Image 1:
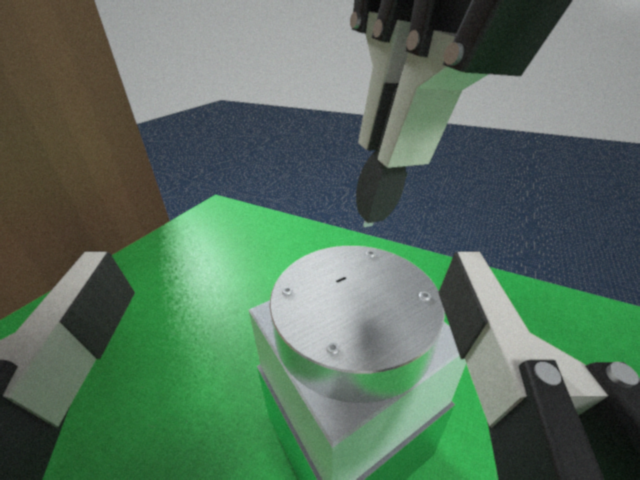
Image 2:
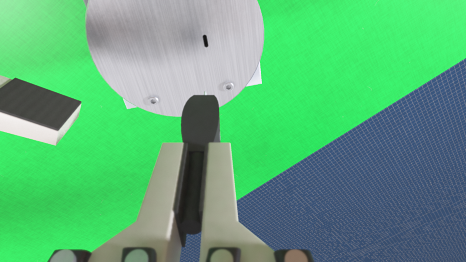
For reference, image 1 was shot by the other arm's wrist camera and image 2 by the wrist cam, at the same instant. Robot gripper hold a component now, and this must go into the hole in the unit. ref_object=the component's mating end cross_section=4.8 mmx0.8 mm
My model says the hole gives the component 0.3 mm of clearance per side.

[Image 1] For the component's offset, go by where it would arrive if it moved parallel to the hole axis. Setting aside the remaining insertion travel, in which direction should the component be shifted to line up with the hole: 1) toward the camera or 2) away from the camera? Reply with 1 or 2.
1
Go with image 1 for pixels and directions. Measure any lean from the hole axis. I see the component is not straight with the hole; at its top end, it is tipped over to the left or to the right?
It is tipped to the right.
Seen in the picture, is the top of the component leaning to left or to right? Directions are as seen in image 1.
right
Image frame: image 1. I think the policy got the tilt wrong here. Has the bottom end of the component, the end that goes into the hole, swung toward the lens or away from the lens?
away
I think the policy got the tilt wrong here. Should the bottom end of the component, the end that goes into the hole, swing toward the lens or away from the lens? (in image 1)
toward
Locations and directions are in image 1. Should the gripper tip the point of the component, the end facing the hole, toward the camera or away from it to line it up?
Toward the camera
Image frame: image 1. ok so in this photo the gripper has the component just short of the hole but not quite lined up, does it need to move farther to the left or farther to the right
farther to the left
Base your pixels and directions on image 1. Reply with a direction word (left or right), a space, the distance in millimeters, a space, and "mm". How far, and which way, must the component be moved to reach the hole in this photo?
left 11 mm
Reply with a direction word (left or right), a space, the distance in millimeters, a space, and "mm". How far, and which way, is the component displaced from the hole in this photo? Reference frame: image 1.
right 11 mm
